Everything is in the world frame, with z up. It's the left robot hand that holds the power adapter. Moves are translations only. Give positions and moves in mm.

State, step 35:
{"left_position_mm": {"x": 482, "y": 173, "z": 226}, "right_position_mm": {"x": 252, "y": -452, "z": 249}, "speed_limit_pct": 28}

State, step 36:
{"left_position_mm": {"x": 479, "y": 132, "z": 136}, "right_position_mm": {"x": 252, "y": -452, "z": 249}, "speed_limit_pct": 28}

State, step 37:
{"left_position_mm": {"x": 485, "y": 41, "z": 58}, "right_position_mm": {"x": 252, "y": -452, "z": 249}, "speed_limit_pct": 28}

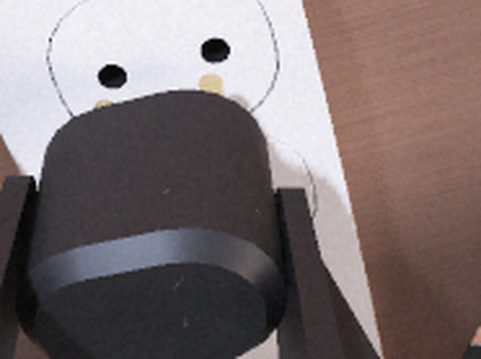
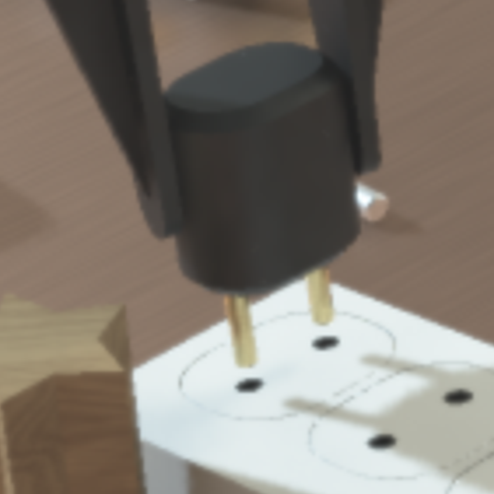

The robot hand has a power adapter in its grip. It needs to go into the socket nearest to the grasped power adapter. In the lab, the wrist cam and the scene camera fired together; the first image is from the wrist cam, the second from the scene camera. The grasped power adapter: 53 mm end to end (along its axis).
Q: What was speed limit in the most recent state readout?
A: 28%

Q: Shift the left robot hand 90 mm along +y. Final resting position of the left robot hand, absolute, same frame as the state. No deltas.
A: {"x": 485, "y": 131, "z": 58}
